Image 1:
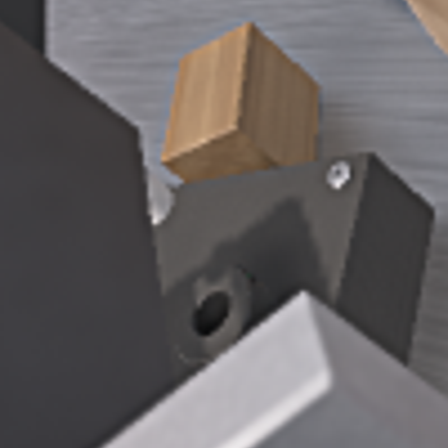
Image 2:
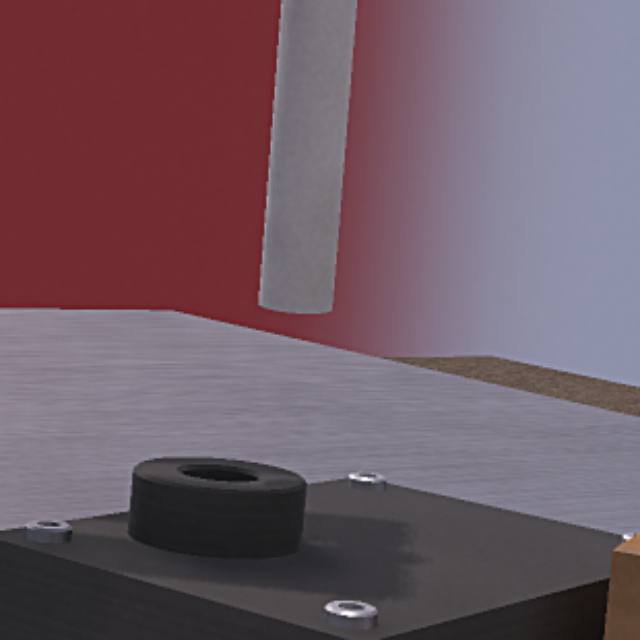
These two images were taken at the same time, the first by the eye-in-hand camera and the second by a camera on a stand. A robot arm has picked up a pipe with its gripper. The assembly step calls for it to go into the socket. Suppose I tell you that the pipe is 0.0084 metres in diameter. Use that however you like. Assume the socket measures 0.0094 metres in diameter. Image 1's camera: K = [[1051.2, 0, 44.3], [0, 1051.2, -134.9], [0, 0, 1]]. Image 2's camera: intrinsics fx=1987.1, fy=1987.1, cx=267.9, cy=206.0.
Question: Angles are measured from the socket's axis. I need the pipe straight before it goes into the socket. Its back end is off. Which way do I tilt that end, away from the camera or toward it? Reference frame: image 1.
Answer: Away from the camera.
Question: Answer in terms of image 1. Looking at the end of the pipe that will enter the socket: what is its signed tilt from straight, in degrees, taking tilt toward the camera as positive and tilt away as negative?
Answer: -3°
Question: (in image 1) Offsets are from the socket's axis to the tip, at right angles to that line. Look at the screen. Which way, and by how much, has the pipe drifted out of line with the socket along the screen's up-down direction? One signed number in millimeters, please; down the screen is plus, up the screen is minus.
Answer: -9.0 mm
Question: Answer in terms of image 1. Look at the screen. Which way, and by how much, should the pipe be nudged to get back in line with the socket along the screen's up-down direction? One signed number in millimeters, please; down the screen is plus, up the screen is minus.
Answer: +9.0 mm
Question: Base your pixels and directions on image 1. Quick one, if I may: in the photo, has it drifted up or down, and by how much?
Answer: Up, 9.0 mm
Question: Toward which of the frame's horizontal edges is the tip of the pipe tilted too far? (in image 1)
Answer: Toward the bottom edge
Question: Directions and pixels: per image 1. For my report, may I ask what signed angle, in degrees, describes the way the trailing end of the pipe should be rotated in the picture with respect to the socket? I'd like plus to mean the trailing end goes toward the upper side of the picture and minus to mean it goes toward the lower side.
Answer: -4°
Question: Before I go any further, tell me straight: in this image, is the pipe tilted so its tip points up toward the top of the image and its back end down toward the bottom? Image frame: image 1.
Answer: No
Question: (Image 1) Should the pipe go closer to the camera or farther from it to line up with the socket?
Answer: Closer
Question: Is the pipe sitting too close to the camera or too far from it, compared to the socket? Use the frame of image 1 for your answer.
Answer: Too far
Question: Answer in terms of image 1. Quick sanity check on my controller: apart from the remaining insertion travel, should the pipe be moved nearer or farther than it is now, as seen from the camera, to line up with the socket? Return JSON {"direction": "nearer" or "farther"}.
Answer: {"direction": "nearer"}
